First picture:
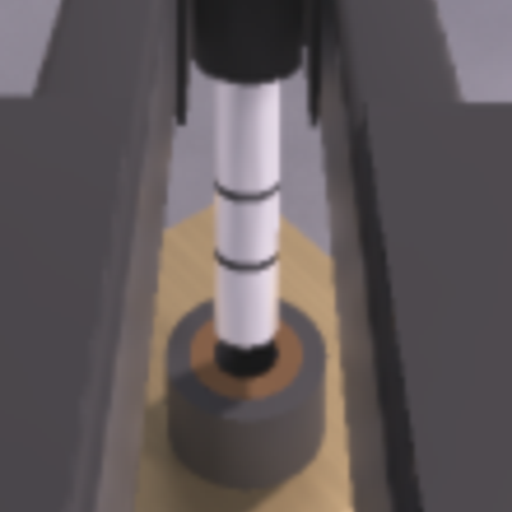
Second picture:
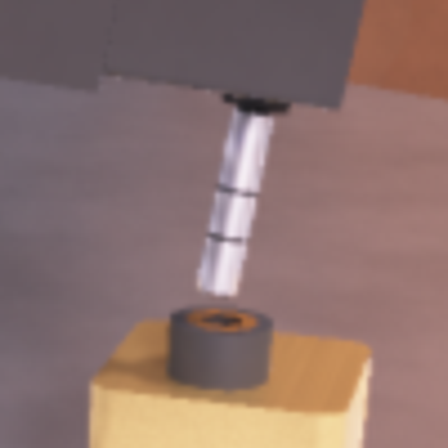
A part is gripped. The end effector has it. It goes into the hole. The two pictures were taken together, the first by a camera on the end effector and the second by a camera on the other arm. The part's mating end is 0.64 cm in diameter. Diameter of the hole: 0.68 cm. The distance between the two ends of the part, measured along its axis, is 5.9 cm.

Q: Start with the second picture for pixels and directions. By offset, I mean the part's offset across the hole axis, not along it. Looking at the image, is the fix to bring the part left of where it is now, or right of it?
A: The fix is to bring it right.
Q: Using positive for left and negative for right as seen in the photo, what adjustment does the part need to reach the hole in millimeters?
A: -1 mm
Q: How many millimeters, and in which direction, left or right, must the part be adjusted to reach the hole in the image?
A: 1 mm, right
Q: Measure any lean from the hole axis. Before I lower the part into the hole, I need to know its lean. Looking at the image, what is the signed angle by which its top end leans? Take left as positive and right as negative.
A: -8°
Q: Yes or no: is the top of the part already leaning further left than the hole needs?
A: no
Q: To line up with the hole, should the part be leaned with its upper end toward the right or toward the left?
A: Its upper end should be leaned toward the left.
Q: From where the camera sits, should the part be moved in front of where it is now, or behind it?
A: behind
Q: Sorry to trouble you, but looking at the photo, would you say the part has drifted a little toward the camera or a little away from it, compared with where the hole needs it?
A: toward
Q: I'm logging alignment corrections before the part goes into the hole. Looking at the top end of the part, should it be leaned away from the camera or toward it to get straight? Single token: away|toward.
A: toward
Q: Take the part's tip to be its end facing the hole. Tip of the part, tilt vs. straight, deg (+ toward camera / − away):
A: 7°
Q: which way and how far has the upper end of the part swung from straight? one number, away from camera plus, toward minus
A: +7°
